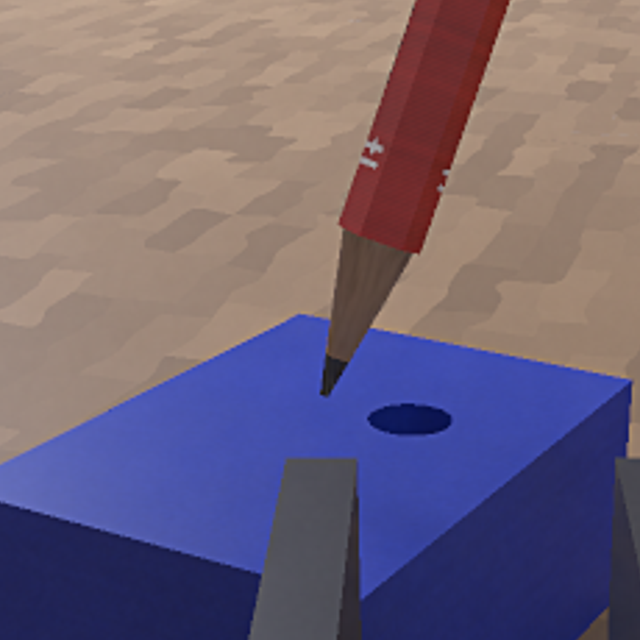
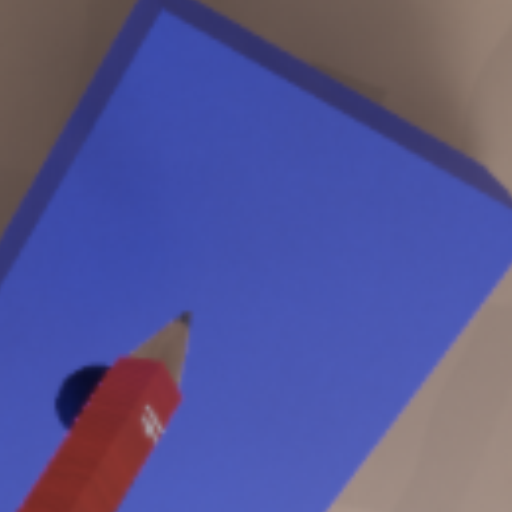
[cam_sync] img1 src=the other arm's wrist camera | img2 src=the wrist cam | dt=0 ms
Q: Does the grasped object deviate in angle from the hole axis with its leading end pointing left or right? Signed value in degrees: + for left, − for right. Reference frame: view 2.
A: -20
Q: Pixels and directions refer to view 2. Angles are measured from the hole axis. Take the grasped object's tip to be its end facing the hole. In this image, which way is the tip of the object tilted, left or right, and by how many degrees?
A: Right, 20 degrees
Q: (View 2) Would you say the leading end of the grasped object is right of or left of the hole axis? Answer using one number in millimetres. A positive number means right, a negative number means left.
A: 11.1
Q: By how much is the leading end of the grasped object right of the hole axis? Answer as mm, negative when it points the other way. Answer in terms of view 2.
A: 11.1
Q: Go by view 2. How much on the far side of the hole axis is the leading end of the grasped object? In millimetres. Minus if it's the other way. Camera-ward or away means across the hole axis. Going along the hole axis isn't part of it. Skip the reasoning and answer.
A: -11.8
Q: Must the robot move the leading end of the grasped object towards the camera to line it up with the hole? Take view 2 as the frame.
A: no
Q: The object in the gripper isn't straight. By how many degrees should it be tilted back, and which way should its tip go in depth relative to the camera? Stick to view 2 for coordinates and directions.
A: 9°, tip away from the camera
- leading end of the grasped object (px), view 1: (324, 395)
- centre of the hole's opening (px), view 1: (410, 419)
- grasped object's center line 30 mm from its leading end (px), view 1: (420, 122)
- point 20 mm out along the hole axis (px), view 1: (414, 250)
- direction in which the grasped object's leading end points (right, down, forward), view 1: [-0.34, 0.93, 0.15]
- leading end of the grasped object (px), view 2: (188, 313)
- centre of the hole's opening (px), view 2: (96, 403)
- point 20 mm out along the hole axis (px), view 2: (98, 466)
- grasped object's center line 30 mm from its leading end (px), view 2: (100, 455)
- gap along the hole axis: 7.9 mm
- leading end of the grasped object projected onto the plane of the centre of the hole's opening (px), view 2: (184, 293)
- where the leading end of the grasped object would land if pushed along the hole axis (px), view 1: (324, 465)
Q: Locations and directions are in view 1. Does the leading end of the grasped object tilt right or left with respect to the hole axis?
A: left
